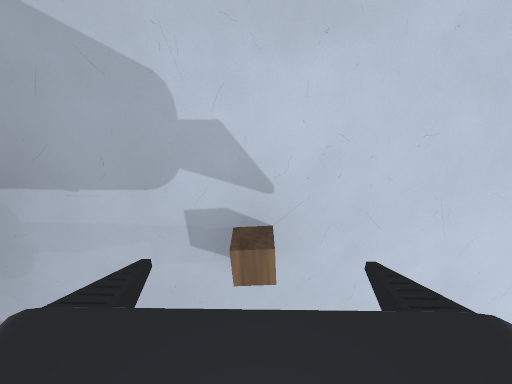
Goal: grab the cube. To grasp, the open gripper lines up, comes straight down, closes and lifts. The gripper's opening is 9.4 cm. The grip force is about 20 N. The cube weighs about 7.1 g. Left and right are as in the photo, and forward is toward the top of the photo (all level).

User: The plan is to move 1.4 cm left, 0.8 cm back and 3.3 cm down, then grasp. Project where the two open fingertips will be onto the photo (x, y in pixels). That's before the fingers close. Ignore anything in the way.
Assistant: (150, 237) and (317, 239)

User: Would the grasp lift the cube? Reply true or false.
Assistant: true

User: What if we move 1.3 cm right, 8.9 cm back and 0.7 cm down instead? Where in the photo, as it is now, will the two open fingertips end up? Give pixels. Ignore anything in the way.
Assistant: (201, 376) and (359, 379)

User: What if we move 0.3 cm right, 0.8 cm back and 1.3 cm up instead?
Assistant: (150, 299) and (381, 302)

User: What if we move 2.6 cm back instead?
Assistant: (159, 307) and (356, 310)
